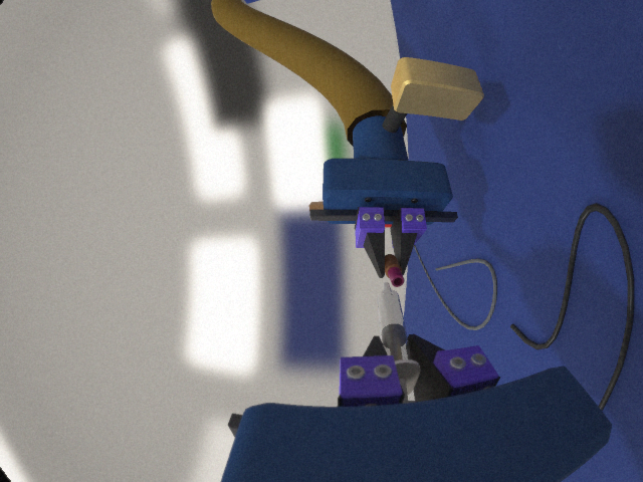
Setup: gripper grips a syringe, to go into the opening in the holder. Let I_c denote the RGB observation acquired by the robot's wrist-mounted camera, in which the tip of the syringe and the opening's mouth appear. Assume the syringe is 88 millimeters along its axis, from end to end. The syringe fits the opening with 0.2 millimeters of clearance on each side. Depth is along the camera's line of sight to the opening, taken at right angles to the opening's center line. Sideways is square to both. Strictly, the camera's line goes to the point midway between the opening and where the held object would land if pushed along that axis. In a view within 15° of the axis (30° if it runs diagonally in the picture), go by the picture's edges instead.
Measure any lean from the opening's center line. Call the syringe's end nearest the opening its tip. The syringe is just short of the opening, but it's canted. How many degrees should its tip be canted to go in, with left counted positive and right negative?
+5°
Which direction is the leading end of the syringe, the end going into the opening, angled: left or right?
right
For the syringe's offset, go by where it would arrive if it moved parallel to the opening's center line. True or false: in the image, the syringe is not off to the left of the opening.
False
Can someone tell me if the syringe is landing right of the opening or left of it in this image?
It's landing left of it.
